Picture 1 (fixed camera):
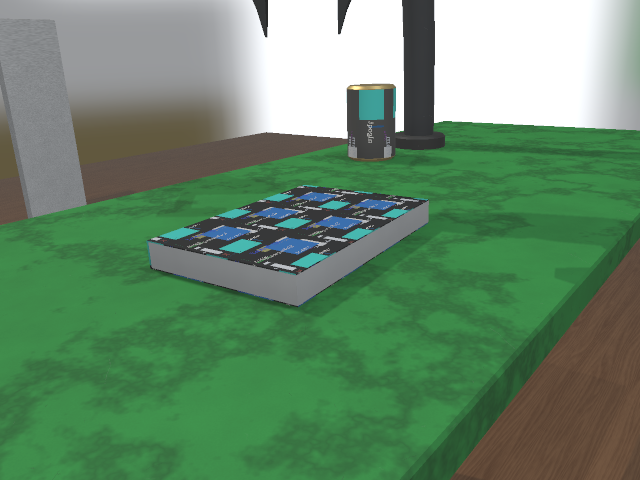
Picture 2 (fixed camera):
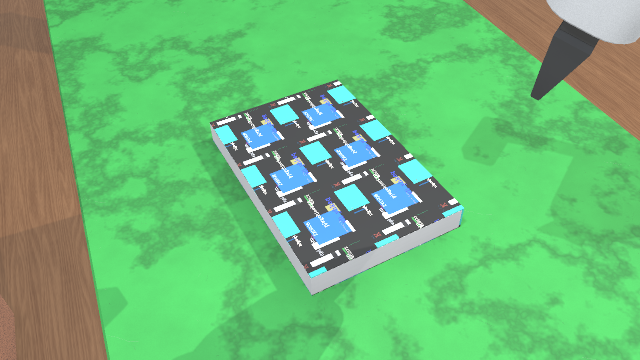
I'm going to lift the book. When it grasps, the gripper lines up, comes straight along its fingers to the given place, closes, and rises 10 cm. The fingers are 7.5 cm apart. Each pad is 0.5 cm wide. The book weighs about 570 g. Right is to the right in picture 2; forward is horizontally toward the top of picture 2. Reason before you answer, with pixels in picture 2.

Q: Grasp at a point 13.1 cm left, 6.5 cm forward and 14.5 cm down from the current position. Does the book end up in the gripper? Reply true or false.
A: Open fingertips: (317, 193) and (361, 142)
Their height above the table: 3.0 cm
Way in: clear.
Between the pads: nothing. They close 0.6 cm short of it.
Answer: false
